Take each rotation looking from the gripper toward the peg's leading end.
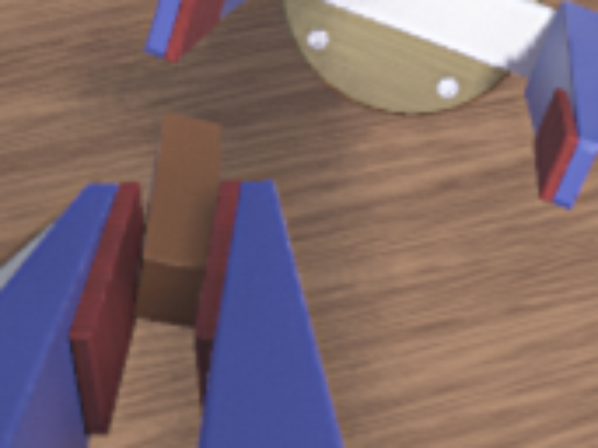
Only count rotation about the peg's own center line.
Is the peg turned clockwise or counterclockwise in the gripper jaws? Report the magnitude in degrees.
16° clockwise
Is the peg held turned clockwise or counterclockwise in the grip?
clockwise
